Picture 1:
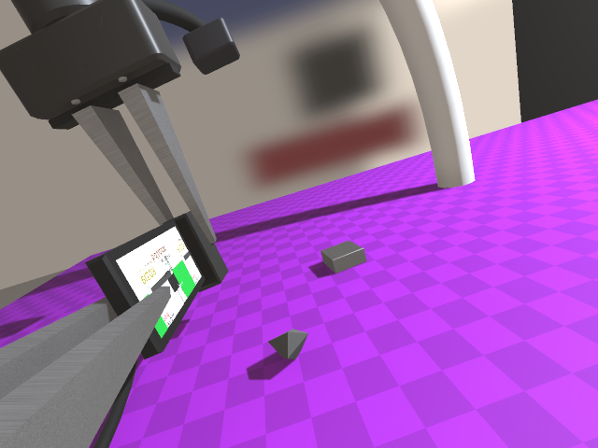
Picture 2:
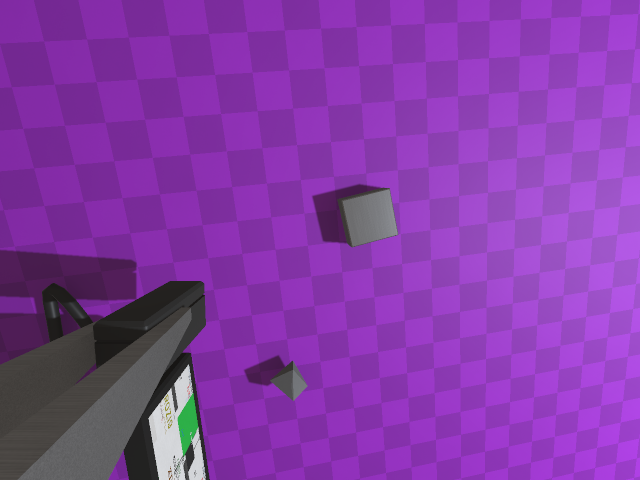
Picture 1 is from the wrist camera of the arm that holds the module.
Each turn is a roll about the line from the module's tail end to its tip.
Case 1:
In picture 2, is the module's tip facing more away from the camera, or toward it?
Toward

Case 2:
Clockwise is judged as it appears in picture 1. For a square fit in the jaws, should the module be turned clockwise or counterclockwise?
Clockwise
